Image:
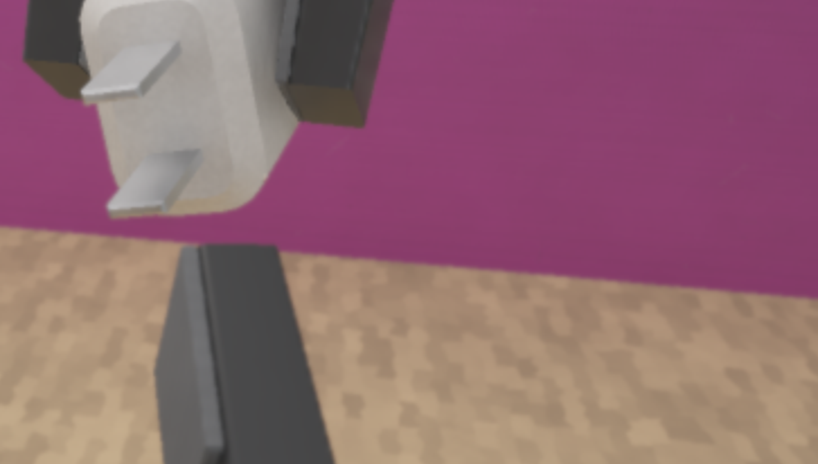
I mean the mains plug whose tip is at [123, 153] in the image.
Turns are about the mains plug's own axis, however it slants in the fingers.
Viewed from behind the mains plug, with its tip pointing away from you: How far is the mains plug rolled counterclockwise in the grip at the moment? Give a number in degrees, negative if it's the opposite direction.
-13
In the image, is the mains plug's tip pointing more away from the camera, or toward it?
Toward
